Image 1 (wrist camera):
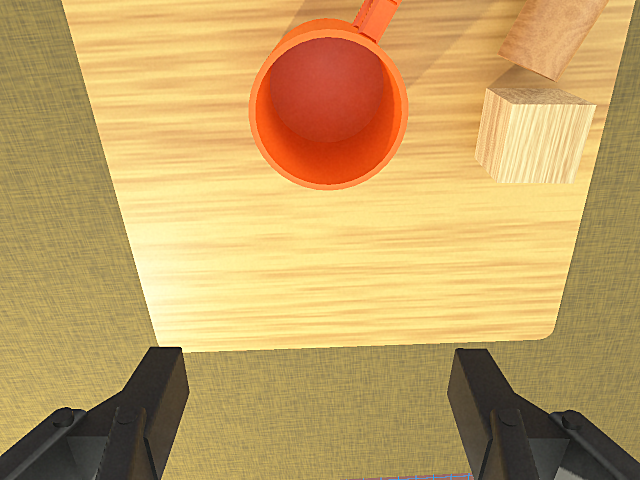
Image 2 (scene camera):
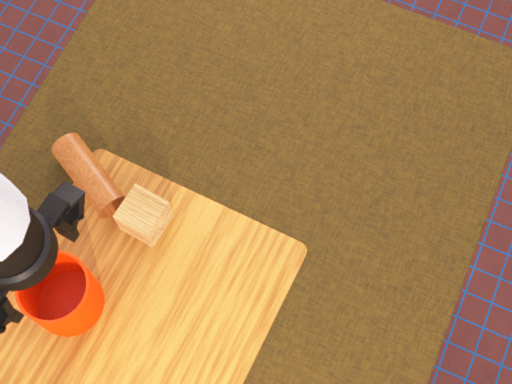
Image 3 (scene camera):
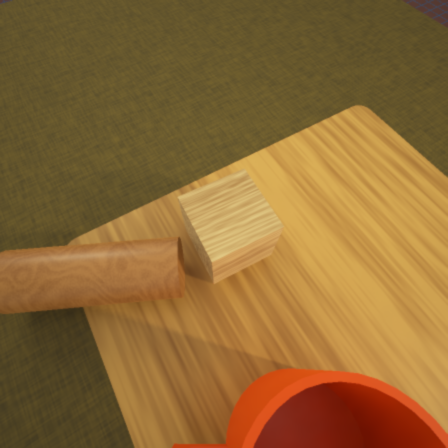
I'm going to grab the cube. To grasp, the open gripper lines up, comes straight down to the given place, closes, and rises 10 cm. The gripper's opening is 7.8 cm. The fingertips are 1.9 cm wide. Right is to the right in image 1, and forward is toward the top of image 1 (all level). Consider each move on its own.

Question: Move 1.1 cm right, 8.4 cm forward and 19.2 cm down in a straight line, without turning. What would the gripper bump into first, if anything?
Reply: The mug

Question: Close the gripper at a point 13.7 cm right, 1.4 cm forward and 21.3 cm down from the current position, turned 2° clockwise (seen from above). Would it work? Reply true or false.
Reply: true

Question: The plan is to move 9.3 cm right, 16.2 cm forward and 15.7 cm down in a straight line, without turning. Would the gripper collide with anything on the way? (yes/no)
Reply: no

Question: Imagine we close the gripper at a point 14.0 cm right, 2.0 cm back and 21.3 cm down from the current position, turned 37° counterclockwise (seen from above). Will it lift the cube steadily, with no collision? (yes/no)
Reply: no

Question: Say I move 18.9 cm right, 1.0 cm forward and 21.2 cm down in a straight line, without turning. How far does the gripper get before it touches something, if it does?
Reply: About 23.9 cm

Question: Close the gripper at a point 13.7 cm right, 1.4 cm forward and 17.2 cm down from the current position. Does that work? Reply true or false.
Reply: false

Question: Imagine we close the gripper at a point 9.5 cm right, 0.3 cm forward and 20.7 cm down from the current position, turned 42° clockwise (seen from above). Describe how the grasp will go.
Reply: A finger hits the mug on the way in.

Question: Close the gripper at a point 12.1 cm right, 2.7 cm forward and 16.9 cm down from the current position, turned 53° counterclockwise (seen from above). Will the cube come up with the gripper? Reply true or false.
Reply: false

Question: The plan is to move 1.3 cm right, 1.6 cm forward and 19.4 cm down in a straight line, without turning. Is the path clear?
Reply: No.
